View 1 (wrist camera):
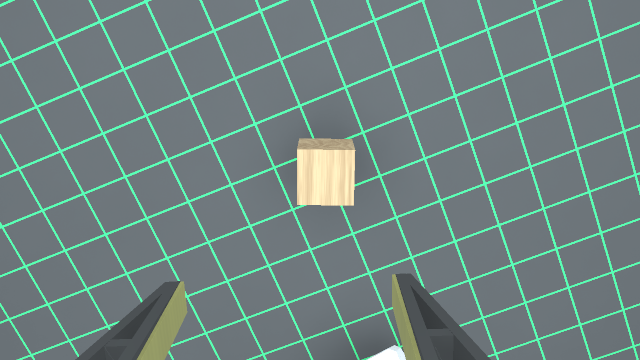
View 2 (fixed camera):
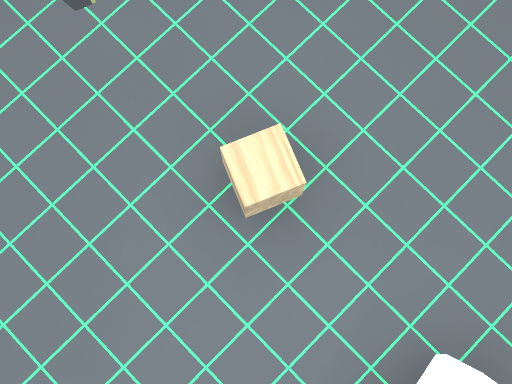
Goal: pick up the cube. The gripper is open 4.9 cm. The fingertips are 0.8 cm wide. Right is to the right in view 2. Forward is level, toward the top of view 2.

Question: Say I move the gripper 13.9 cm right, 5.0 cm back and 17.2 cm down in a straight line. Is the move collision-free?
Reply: Yes.
